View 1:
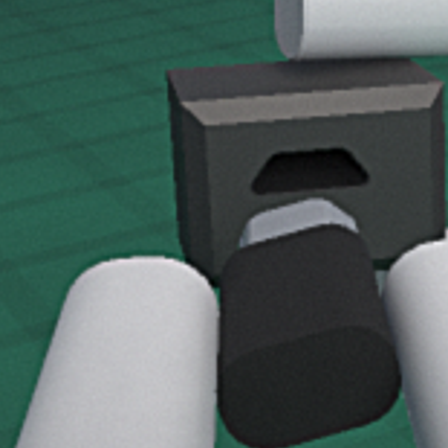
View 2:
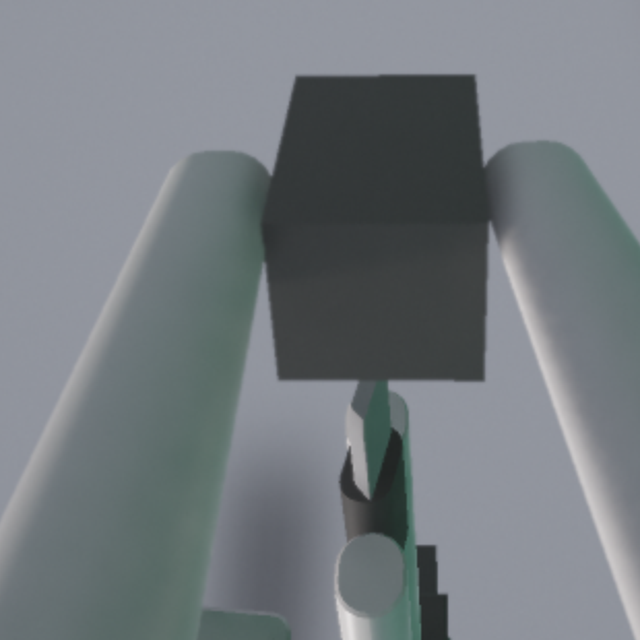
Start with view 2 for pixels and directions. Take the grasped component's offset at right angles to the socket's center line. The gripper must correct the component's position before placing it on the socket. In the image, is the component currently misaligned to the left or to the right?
To the left
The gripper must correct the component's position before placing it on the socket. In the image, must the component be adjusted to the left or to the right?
To the right
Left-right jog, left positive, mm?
-0.9 mm
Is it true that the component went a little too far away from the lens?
Yes
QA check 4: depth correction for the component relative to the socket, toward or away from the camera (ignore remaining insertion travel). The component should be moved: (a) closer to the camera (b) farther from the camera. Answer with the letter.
a
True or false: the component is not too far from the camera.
False
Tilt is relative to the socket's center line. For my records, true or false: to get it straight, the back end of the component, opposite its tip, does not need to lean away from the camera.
True
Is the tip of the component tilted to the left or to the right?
The tip is tilted to the left.
